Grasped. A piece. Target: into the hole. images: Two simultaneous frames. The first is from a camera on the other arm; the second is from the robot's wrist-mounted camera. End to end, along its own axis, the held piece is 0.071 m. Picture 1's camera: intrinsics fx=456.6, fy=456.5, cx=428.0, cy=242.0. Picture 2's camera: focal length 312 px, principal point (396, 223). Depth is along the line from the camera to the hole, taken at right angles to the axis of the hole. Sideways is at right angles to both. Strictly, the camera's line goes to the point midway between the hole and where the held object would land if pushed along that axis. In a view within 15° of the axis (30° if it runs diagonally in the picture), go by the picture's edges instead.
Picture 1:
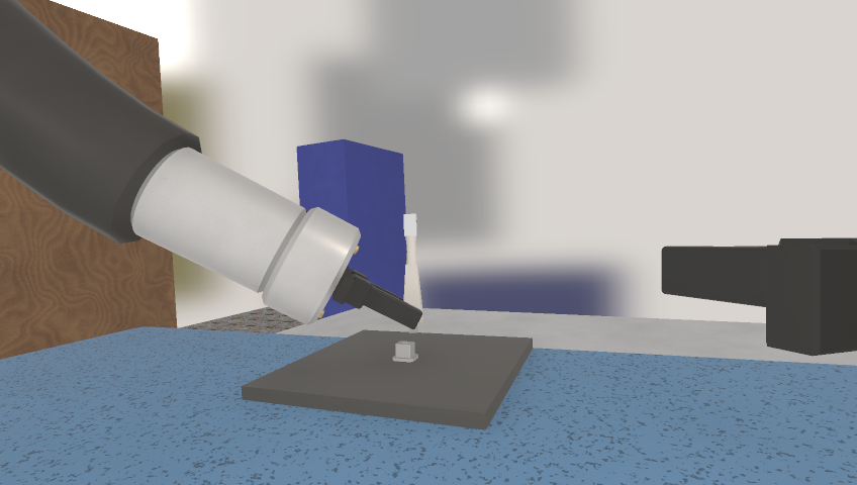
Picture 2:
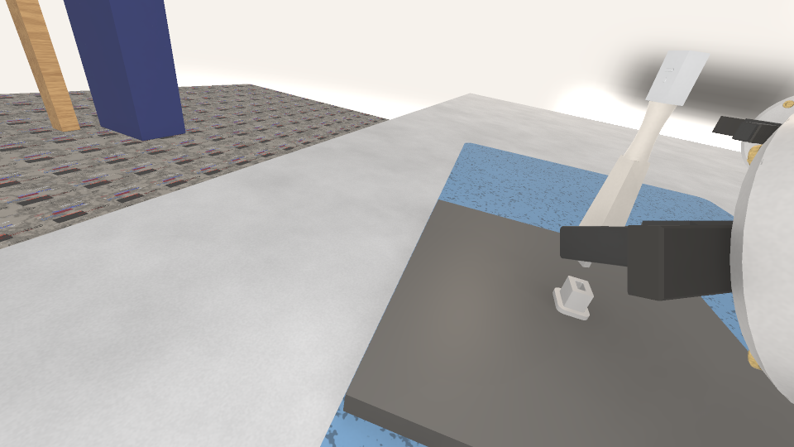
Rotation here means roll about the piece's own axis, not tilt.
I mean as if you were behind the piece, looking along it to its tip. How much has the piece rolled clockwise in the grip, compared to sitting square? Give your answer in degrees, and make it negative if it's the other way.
17
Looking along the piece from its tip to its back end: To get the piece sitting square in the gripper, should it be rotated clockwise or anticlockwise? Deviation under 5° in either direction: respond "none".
Clockwise
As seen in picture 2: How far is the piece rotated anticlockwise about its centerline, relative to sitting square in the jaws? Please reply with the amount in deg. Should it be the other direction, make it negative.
-17
